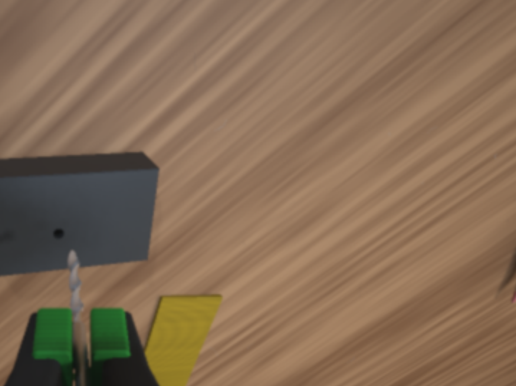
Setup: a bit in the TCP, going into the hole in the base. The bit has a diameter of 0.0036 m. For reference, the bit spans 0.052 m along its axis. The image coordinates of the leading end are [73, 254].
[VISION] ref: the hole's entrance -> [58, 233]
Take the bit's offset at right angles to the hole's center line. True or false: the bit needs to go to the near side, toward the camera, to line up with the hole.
False
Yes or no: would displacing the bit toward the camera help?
No
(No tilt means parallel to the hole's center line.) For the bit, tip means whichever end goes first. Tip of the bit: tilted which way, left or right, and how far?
10° to the right
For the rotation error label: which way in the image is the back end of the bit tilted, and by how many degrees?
Left, 10°
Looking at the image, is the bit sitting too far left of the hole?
No
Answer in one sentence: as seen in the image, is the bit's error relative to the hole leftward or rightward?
Its error is rightward.
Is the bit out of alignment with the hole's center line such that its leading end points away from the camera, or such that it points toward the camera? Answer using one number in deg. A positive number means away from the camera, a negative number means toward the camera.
-2
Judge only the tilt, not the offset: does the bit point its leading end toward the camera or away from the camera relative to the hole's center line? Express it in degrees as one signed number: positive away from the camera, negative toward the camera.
-2
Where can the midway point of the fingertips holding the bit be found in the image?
[81, 344]
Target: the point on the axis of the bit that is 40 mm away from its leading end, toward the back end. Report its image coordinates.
[81, 361]
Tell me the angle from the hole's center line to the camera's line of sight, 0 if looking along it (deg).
30°
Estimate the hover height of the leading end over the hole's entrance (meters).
0.0229 m
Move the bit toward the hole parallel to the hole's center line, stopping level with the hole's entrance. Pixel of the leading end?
[59, 219]
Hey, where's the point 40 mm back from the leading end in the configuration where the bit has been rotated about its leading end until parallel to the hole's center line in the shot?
[109, 348]
